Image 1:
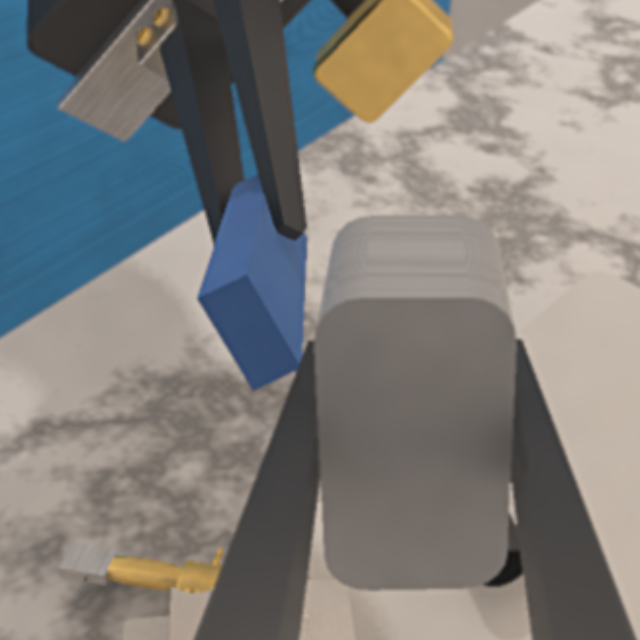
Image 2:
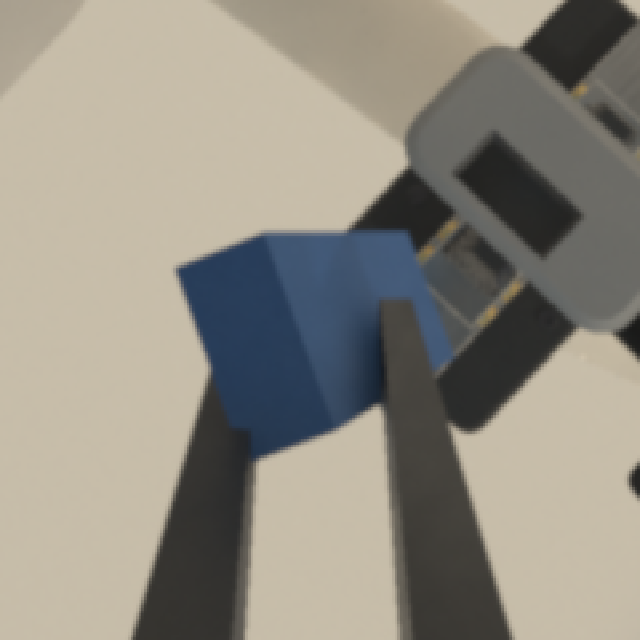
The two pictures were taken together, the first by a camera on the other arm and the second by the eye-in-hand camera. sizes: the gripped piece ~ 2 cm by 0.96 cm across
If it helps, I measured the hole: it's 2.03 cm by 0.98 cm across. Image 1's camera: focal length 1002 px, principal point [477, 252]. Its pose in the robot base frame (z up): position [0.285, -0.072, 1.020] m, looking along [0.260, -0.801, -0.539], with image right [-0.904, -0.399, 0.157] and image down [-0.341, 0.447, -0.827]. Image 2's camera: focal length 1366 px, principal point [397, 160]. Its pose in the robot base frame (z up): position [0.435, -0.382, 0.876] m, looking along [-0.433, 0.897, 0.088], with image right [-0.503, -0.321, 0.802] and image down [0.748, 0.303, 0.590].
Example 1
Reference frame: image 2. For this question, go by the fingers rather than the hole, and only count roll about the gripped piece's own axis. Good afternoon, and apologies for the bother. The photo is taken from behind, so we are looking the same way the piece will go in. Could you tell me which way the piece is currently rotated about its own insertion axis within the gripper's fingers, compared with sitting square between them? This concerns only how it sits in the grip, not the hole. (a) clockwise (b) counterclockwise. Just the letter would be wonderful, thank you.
b

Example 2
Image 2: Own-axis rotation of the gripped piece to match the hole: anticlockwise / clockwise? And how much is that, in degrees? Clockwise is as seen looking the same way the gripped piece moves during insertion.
25.2° anticlockwise

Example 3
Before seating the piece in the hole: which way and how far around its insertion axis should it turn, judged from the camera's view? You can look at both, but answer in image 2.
counterclockwise 25.2°

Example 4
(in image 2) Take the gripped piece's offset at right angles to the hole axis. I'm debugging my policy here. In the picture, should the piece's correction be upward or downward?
Upward

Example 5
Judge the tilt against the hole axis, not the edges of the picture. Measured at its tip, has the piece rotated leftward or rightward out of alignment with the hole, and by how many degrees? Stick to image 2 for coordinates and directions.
Rightward, 7.0°
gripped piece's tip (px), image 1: [250, 334]
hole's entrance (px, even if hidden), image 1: [389, 361]
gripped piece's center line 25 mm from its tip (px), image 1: [258, 284]
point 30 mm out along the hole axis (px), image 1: [393, 284]
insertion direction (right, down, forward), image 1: [0.06, 0.40, -0.92]
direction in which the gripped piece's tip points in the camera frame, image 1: [0.14, 0.32, -0.94]
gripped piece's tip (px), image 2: [401, 305]
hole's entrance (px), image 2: [517, 194]
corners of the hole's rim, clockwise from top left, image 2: [492, 128], [585, 215], [543, 260], [450, 172]
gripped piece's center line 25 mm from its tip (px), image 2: [366, 315]
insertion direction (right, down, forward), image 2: [0.07, 0.05, 1.00]
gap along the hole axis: 12 mm
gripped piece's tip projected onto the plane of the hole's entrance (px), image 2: [406, 301]
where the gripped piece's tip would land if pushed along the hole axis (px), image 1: [239, 368]

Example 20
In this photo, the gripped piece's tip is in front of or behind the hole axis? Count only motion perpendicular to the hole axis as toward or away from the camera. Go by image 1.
behind

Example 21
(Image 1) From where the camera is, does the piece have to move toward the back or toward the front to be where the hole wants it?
front
